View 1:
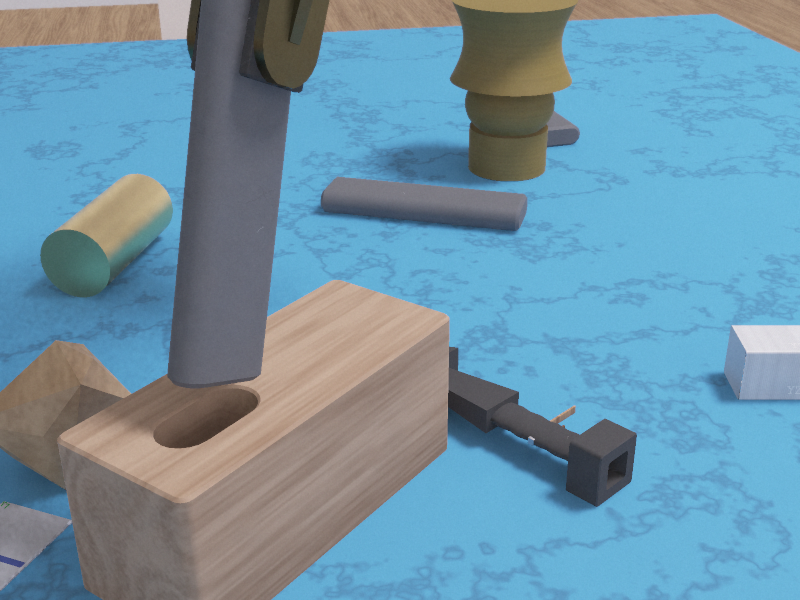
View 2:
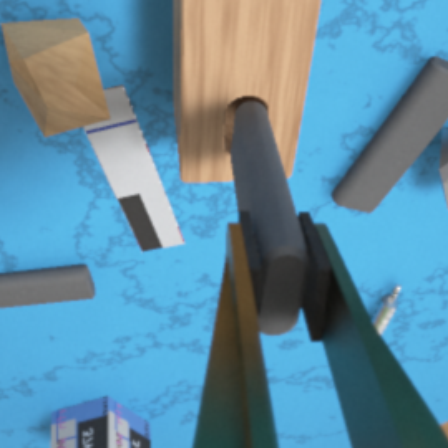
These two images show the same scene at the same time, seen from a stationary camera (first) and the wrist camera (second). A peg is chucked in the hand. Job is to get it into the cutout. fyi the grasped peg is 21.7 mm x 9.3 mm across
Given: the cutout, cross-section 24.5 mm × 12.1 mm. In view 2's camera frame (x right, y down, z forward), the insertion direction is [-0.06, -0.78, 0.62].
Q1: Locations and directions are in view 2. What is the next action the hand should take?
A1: Swing the peg's rear end 18.9 deg away from the camera, pivoting on its tip. Twist it 4.1 deg counterclockwise, as seen from its rear end. Move the peg 3 mm away from the camera. Then guide it straight in.
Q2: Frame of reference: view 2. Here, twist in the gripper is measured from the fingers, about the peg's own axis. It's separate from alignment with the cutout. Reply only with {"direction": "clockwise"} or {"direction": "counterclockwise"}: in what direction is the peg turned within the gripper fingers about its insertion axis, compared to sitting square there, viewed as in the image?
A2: {"direction": "clockwise"}
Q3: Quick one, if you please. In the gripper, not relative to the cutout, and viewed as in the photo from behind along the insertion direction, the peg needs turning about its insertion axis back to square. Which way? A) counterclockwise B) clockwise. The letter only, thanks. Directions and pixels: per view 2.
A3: A
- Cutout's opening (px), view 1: (206, 415)
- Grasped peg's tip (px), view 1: (214, 380)
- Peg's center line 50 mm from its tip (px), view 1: (239, 129)
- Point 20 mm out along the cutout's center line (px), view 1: (197, 327)
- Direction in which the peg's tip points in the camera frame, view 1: [-0.13, 0.98, 0.17]
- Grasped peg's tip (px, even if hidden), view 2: (248, 134)
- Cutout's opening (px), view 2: (245, 128)
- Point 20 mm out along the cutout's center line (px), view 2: (254, 176)
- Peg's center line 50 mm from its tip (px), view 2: (267, 225)
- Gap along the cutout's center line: 6 mm
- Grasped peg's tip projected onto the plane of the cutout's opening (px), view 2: (245, 120)
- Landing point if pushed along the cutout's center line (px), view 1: (217, 407)
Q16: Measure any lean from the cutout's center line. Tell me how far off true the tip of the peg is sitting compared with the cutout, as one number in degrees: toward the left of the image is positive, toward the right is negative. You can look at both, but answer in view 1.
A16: 10.9°
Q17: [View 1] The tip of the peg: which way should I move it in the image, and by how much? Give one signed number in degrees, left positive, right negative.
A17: -10.9°
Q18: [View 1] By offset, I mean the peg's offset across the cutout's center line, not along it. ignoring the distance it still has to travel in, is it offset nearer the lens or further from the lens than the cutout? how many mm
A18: further from the lens, 2 mm
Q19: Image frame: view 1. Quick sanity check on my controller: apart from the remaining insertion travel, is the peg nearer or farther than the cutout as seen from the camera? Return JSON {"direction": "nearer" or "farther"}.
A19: {"direction": "farther"}
